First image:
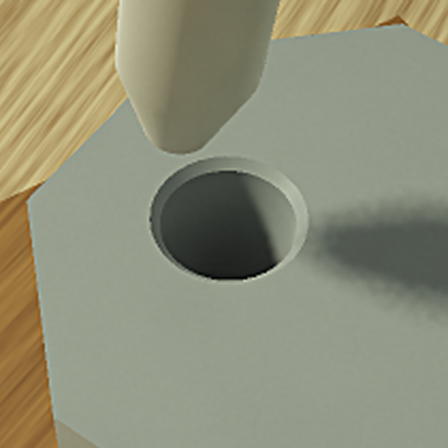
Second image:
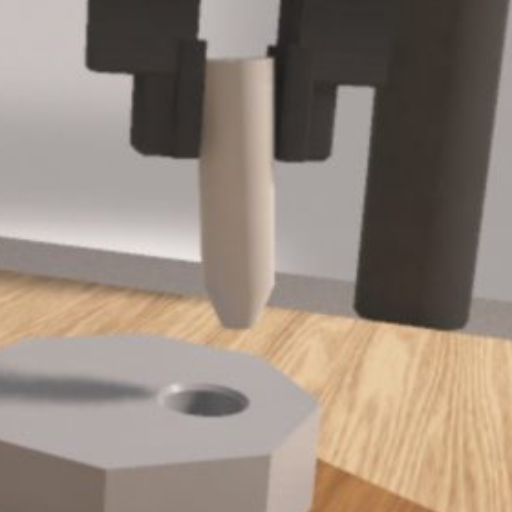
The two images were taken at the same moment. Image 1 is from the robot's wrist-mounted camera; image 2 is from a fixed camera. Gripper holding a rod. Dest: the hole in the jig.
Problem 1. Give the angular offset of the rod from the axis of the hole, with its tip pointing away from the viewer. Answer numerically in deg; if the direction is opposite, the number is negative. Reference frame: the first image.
-1

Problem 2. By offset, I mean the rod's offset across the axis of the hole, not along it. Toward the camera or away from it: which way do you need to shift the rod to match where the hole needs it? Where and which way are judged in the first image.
Away

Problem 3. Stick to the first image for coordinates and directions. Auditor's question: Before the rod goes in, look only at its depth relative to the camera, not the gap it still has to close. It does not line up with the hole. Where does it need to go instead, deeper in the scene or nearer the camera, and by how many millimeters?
Deeper in the scene, 1.7 mm

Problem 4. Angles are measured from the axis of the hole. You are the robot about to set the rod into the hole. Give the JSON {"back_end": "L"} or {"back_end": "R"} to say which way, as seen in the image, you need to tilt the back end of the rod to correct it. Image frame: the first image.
{"back_end": "L"}

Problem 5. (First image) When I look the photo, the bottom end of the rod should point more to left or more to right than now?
right

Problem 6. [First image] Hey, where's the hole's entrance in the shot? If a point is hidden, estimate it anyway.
(228,217)

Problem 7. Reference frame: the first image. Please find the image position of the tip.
(177,128)

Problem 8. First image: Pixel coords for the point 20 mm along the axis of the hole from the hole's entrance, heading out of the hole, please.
(239,116)

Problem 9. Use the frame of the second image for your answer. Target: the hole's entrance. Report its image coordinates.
(203,399)

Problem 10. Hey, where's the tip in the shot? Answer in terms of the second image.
(238,324)

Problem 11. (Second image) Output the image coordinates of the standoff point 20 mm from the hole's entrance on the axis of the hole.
(208,322)

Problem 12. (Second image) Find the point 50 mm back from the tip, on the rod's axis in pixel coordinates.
(235,122)

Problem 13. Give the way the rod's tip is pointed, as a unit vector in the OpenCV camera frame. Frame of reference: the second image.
[0.04, 0.97, 0.24]

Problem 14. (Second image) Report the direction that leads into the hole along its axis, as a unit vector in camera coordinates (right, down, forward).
[-0.06, 0.98, 0.21]

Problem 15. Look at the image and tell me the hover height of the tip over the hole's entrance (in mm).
19.2 mm

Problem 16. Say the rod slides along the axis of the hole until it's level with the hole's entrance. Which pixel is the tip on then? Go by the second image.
(232,397)

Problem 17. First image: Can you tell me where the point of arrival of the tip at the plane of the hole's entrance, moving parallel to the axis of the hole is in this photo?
(174,224)
